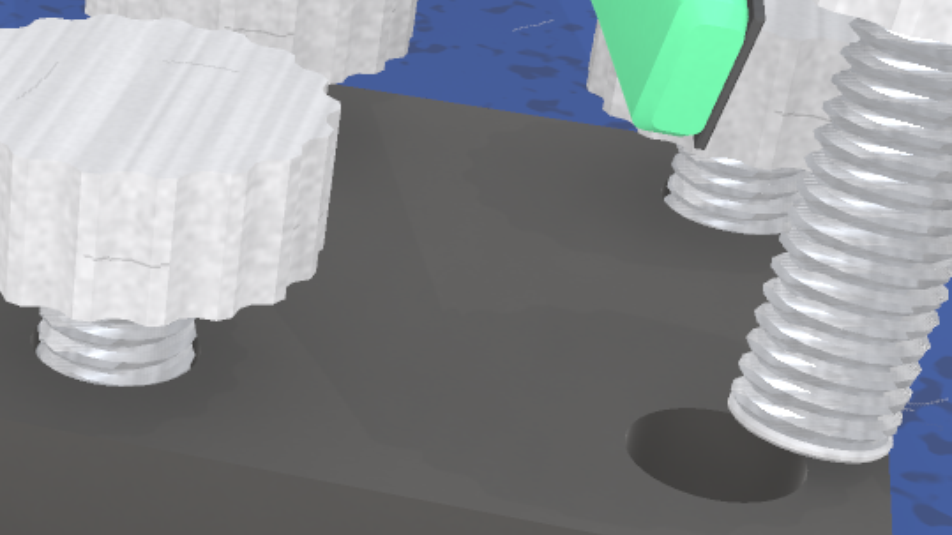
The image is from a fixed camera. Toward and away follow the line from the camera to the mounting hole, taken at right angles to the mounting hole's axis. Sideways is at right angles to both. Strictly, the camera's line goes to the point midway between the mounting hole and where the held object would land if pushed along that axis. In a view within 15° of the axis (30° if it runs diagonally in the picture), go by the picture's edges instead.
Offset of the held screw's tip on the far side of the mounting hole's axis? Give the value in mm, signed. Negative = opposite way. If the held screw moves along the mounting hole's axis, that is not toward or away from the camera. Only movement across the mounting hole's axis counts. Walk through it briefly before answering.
Tip at (807, 427), mounting hole at (715, 453)
Gap along the axis ≈ 2.3 mm
Pushed straight in, it lands at (801, 448)
Its miss has a component of 24.8 px to the far side
Scale that way ≈ 5.15 px/mm
Offset = 24.8 / 5.15 = 4.8 mm
=> 4.8

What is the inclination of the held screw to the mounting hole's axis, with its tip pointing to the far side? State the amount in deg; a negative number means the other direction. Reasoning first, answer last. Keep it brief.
If it were straight, the held screw would be seen about 62° from end-on
It's seen about 69° from end-on
Its tail end leans 69 - 62 = 7° to the far side, so its tip points to the near side
=> -7
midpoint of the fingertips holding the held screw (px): (939, 126)
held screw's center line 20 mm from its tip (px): (875, 231)
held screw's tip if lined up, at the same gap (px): (720, 433)
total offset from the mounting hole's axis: 8.9 mm
